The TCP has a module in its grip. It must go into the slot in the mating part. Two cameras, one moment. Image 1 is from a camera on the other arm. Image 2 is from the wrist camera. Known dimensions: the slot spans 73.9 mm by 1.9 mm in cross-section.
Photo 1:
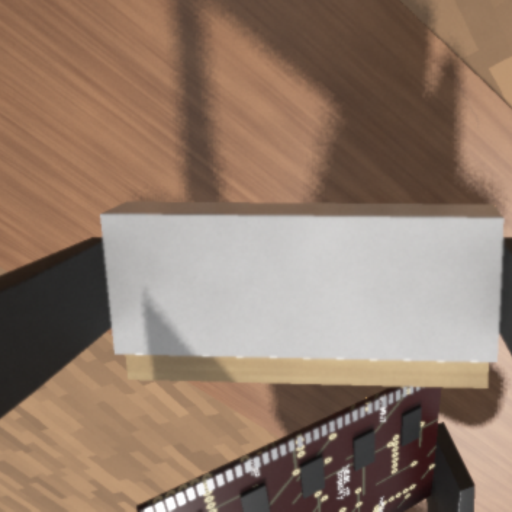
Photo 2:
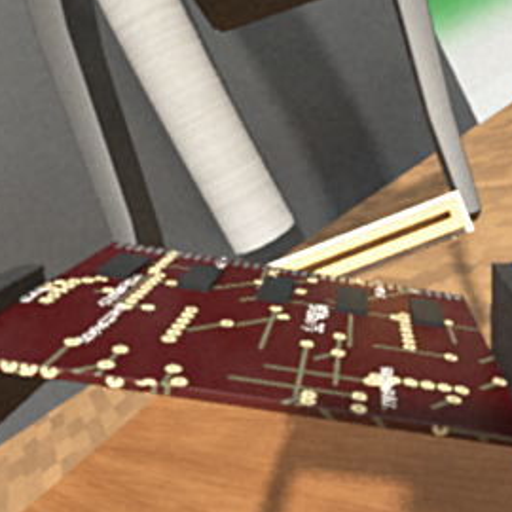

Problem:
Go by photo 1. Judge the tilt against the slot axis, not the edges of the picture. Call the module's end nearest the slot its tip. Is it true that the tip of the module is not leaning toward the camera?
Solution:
No

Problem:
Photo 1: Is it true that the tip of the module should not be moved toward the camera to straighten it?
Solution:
Yes

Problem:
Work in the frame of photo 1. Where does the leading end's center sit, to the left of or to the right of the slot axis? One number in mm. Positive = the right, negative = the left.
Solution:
0.0

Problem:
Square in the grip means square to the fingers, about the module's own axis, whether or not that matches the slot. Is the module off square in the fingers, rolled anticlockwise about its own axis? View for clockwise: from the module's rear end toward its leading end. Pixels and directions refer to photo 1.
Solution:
no

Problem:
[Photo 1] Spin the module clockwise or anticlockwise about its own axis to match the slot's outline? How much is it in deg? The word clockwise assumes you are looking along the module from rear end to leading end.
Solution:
anticlockwise, 31°

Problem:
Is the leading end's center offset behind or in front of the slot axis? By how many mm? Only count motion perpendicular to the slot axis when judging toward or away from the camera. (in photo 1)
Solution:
0.0 mm

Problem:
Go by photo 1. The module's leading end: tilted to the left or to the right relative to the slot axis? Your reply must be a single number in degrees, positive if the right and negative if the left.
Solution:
-2

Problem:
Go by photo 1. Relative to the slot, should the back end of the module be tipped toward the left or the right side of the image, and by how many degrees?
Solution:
Toward the left side, 2 degrees
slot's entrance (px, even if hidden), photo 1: x=308, y=374
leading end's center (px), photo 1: x=309, y=427
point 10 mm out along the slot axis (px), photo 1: x=309, y=414
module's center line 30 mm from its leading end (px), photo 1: x=316, y=502
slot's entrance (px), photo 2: x=301, y=272
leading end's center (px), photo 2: x=289, y=271
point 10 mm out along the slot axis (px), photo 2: x=292, y=272
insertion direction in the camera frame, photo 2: [0.08, 0.19, 0.98]
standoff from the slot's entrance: 13.5 mm
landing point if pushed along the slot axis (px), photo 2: x=301, y=272
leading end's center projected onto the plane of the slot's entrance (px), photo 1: x=307, y=374
